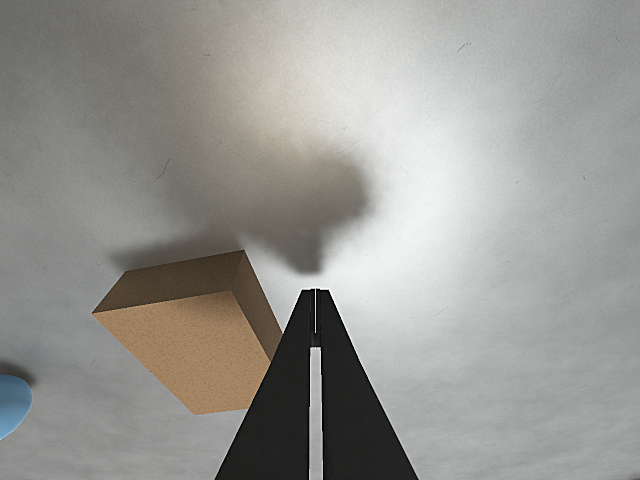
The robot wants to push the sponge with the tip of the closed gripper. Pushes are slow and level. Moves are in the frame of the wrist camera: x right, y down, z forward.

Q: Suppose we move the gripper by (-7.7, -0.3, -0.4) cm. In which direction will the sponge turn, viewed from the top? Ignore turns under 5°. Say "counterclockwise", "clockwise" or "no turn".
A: counterclockwise

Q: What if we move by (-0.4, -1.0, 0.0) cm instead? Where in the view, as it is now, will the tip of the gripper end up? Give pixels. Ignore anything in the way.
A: (308, 278)

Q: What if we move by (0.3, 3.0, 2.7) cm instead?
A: (319, 333)

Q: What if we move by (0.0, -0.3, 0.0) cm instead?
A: (315, 289)
